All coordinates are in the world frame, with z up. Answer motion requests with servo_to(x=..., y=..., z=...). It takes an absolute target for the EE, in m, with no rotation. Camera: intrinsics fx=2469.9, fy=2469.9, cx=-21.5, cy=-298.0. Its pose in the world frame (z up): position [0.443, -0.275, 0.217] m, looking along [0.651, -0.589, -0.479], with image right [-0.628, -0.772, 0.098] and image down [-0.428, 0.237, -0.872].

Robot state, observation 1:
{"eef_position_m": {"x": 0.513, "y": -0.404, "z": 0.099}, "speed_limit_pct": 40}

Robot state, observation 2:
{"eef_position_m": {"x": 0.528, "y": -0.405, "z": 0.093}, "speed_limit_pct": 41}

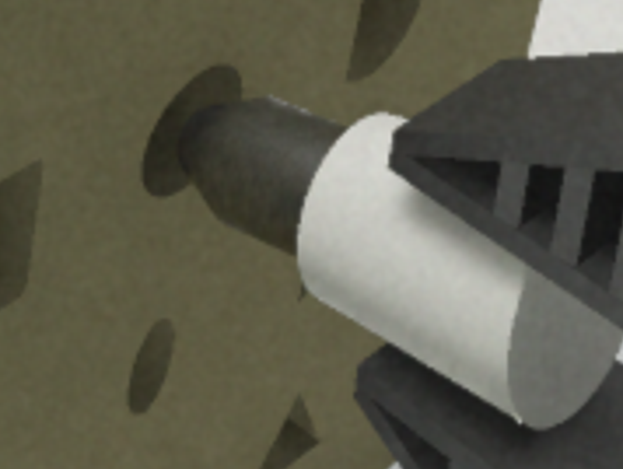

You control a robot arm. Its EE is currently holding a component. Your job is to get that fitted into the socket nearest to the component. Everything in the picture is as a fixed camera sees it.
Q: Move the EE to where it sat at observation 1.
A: servo_to(x=0.513, y=-0.404, z=0.099)
